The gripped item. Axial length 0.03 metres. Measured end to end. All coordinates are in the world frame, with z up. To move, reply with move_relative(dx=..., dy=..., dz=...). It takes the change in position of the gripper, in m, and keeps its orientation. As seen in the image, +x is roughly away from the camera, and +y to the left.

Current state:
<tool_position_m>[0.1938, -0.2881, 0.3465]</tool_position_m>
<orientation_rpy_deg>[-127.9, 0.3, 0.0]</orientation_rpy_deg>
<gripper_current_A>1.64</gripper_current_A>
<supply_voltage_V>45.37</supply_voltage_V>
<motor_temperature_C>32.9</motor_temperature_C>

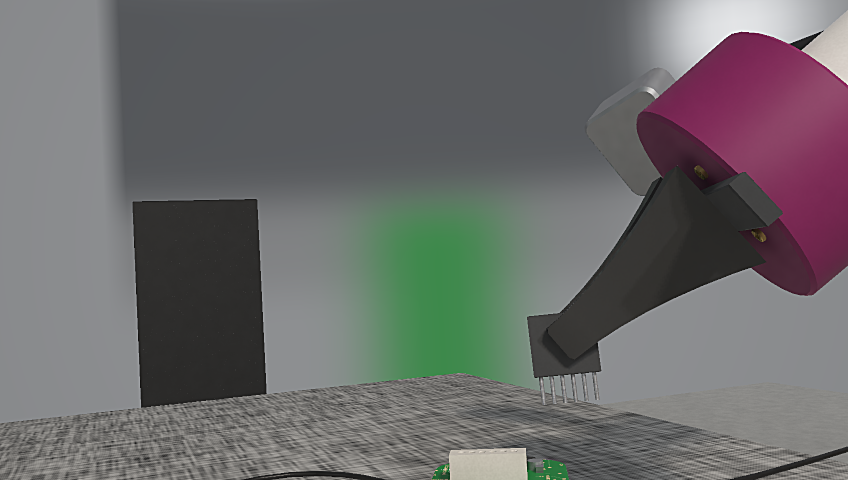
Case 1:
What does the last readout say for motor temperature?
32.9 C
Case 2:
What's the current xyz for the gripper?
[0.1938, -0.2881, 0.3465]
